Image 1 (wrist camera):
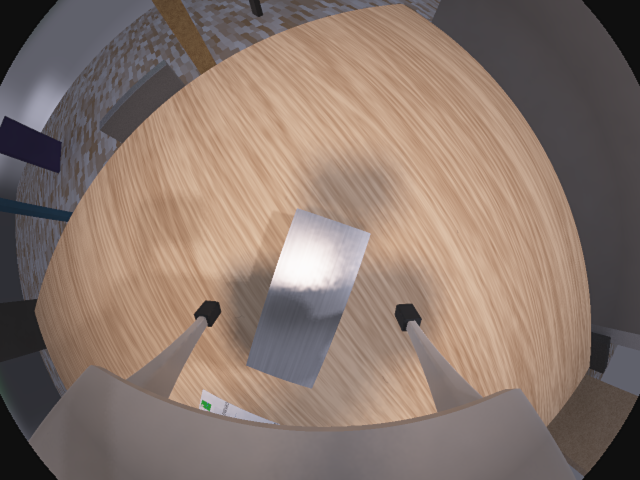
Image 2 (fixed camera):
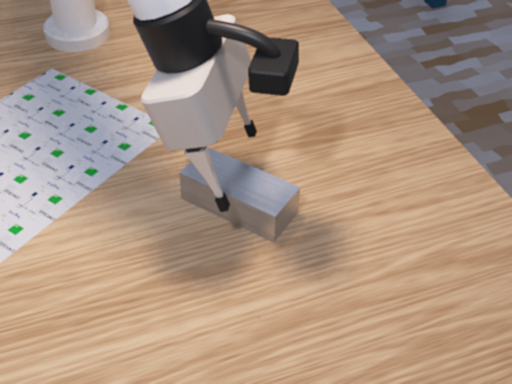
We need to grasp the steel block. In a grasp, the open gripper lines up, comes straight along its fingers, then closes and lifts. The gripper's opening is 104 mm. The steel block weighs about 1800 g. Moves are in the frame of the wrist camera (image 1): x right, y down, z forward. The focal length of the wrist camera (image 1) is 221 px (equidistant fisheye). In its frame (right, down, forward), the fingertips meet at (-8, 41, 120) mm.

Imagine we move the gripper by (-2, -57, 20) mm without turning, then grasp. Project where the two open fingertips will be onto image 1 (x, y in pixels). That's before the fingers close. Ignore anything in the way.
(227, 215) and (383, 214)

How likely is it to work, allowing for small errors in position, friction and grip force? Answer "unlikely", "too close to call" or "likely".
unlikely

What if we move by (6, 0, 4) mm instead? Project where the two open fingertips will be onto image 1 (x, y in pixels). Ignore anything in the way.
(232, 306) and (402, 307)

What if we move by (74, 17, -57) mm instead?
(357, 400) and (543, 349)

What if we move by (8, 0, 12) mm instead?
(238, 303) and (400, 303)

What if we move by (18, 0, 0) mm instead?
(248, 309) and (422, 307)
